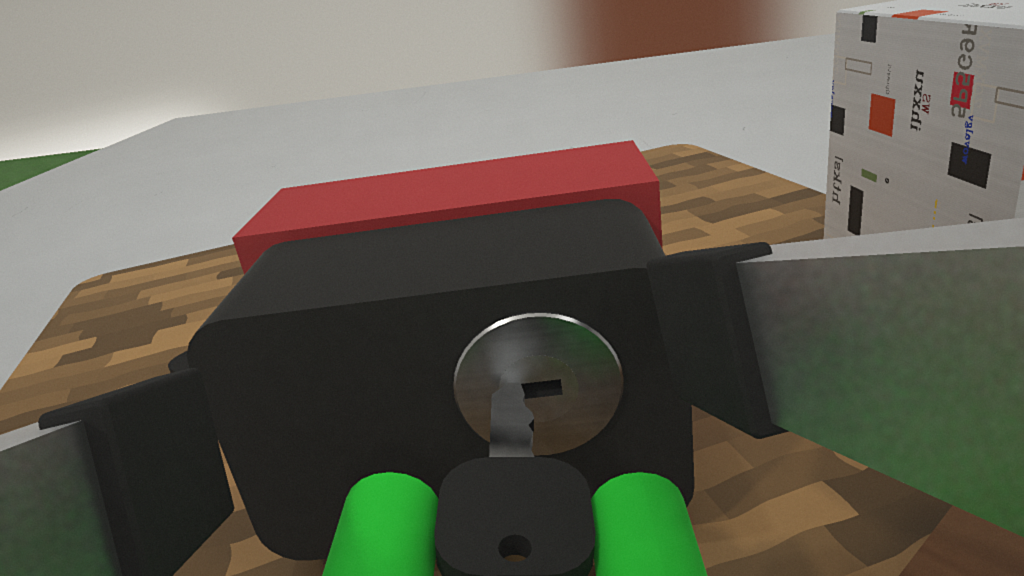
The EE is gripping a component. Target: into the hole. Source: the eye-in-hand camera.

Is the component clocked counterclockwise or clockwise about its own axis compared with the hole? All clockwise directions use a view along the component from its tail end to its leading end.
Clockwise

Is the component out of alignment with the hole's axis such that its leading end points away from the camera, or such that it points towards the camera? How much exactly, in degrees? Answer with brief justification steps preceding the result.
If it were straight, the component would be seen about 34° from end-on
It's seen about 36° from end-on
Its tail end leans 36 - 34 = 2° away from the camera, so its leading end points towards the camera
Final answer: Towards, 2°

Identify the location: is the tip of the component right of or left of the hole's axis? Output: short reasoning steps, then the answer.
Leading end at (514, 389), hole at (538, 389)
Gap along the axis ≈ 0.2 mm
Pushed straight in, it lands at (514, 388)
Its miss has a component of 24.4 px left
Scale that way ≈ 6.12 px/mm
Offset = 24.4 / 6.12 = 4.0 mm
Final answer: Left

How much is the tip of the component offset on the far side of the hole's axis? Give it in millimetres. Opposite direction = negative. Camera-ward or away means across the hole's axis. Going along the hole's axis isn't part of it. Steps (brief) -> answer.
Leading end at (514, 389), hole at (538, 389)
Gap along the axis ≈ 0.2 mm
Pushed straight in, it lands at (514, 388)
Its miss has a component of 1.4 px towards the camera
Scale that way ≈ 5.13 px/mm
Offset = 1.4 / 5.13 = 0.3 mm
Final answer: -0.3

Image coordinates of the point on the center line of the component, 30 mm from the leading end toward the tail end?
(514, 534)

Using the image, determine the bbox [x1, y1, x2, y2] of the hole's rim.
[514, 378, 562, 399]

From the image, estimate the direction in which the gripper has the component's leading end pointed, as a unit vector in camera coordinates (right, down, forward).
[0.00, -0.46, 0.89]

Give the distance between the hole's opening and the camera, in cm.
11.4 cm

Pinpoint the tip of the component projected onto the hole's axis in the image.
(538, 390)
